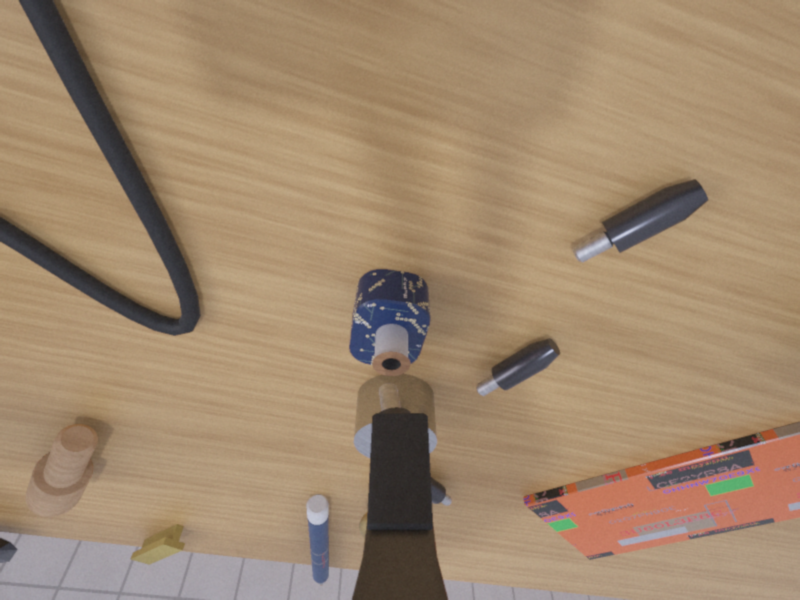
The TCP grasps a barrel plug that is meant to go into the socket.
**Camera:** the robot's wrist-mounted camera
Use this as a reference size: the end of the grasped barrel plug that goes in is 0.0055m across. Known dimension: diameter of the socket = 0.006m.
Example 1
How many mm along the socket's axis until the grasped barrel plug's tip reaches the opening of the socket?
9 mm

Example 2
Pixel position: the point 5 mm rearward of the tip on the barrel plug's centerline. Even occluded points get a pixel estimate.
(389,401)

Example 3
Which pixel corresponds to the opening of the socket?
(391,364)

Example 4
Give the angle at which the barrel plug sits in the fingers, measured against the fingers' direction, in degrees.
9

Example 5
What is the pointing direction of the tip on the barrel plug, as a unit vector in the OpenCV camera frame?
[-0.15, -0.66, 0.73]

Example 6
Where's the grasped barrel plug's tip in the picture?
(387,387)

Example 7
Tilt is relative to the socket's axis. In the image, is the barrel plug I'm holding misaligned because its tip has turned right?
No

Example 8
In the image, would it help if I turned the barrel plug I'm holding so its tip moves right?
Yes

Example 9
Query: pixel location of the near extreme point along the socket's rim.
(391,357)

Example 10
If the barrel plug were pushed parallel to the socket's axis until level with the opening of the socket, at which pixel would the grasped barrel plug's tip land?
(388,364)
